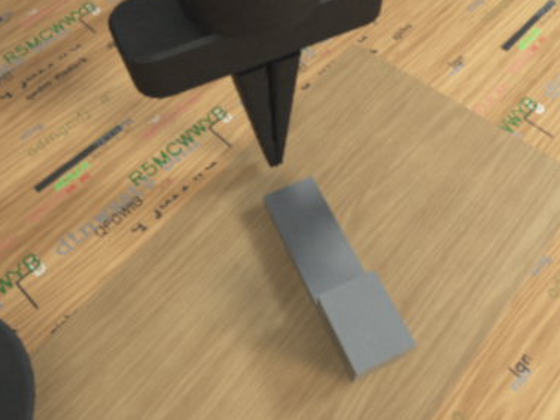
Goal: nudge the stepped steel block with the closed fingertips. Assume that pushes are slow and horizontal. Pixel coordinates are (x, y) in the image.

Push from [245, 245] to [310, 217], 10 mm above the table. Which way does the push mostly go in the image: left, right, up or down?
right

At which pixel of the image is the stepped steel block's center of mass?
[341, 288]

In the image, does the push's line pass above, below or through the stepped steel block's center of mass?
Above it

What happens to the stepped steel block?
It slides, and turns clockwise by about 20° (seen from above).
